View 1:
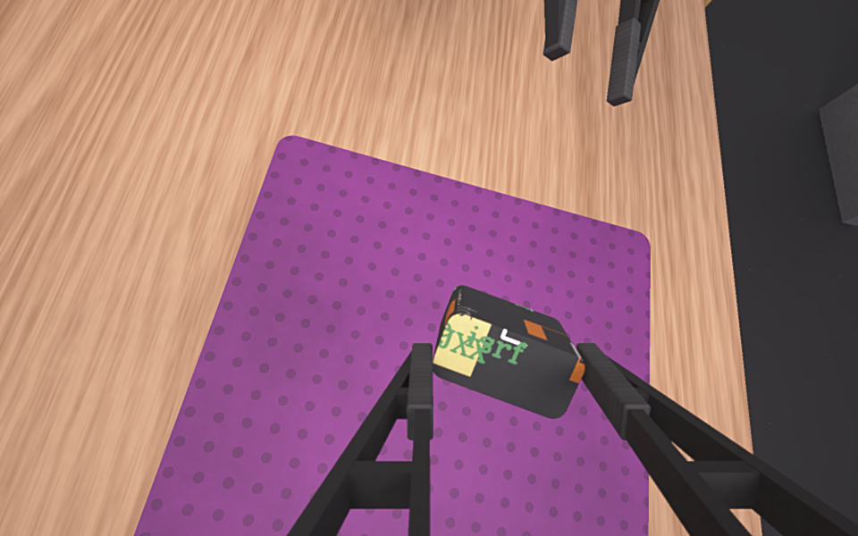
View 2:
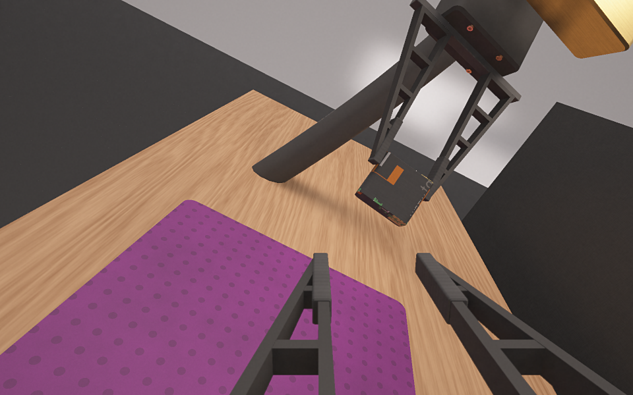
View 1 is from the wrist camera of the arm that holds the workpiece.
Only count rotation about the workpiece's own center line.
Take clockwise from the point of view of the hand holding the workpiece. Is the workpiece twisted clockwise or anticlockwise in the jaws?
clockwise
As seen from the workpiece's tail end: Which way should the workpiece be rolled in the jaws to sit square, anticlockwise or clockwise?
anticlockwise
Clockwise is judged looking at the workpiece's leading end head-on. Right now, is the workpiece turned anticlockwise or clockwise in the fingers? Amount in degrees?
anticlockwise, 19°
